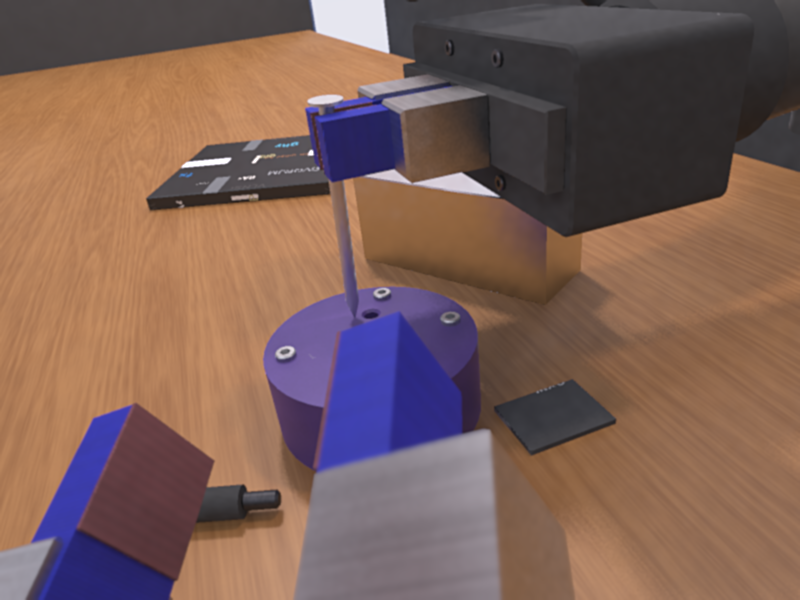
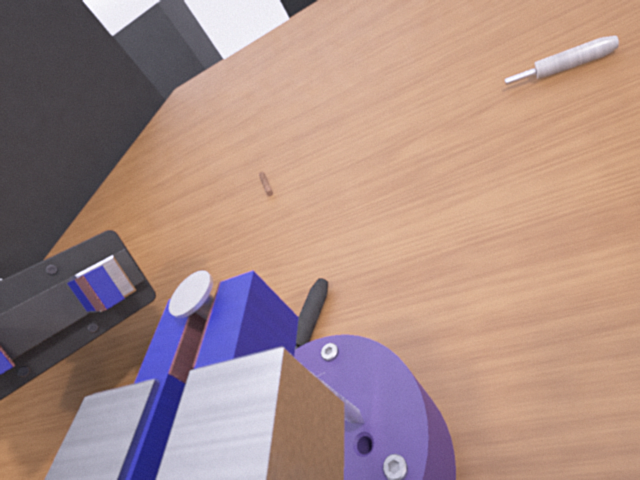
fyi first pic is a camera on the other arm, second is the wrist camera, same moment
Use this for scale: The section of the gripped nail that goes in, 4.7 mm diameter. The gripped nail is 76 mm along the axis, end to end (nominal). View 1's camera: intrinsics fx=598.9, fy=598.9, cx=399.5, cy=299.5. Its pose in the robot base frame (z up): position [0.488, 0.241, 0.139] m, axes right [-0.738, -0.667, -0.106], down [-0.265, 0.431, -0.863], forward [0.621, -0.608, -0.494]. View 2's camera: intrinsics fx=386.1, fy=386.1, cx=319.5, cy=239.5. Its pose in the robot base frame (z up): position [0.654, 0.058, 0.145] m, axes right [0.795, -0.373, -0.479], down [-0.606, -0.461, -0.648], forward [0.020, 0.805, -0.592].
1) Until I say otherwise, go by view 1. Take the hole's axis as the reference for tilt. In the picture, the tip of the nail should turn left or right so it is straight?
right

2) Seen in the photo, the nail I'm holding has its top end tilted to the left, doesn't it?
No

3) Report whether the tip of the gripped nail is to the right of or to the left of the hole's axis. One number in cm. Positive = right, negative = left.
-0.60

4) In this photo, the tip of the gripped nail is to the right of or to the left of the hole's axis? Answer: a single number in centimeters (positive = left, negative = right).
0.60

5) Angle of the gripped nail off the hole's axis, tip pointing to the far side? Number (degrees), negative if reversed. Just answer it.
2

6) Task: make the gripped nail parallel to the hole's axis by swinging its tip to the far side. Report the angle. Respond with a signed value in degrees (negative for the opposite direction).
-2

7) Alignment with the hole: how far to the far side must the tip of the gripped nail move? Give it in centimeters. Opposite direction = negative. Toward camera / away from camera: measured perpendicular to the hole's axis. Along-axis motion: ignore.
0.08

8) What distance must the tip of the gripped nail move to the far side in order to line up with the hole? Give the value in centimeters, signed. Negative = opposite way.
0.08
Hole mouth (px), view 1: (371, 313)
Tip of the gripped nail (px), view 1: (354, 317)
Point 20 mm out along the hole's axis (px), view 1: (363, 264)
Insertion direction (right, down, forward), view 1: [0.11, 0.86, 0.49]
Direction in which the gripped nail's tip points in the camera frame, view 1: [0.07, 0.85, 0.53]
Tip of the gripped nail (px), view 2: (363, 423)
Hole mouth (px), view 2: (363, 444)
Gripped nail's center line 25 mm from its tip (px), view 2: (322, 392)
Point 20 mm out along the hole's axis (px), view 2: (333, 419)
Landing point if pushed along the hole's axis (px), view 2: (364, 423)
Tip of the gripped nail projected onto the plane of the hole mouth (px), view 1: (354, 317)
